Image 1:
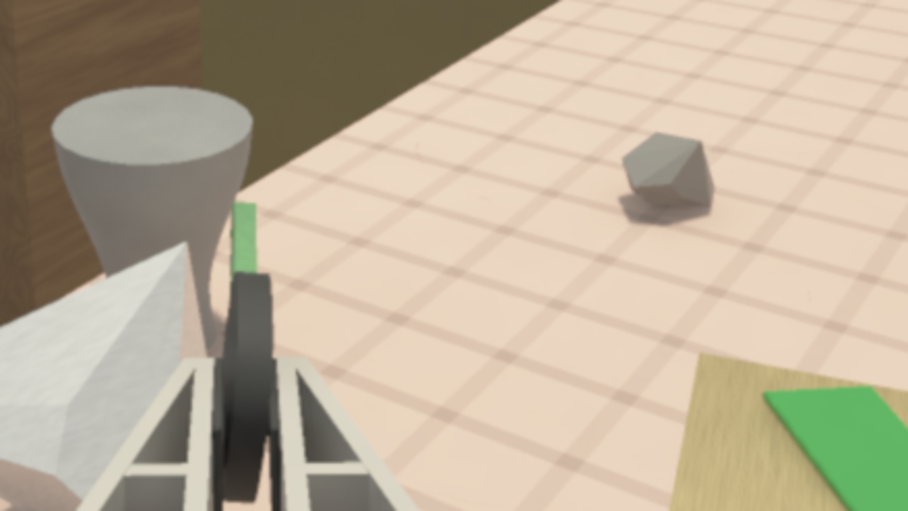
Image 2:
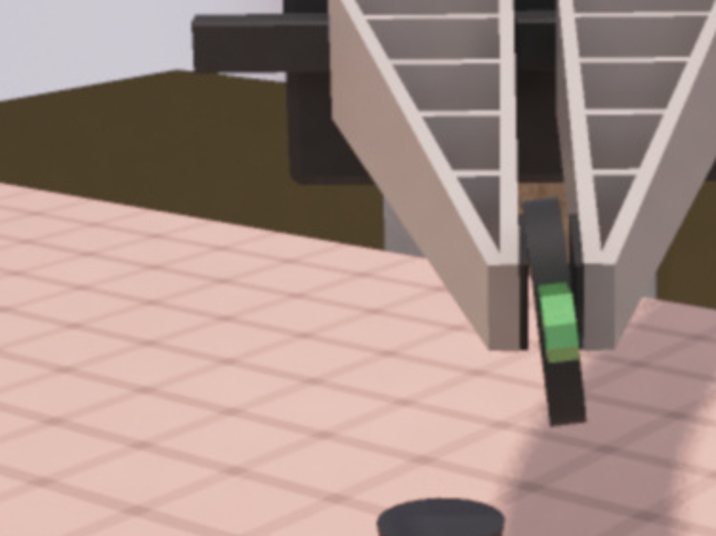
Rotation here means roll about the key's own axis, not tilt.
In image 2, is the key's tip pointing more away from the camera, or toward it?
Toward
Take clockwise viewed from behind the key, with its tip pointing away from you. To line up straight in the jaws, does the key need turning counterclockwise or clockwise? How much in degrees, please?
Counterclockwise, 6.5°
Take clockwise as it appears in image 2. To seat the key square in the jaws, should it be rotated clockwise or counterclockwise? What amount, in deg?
Clockwise, 6.5°
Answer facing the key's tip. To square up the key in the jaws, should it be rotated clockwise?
Yes
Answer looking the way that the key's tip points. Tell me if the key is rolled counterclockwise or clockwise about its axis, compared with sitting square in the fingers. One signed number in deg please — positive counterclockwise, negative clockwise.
-6.5
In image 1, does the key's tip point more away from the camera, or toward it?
Away
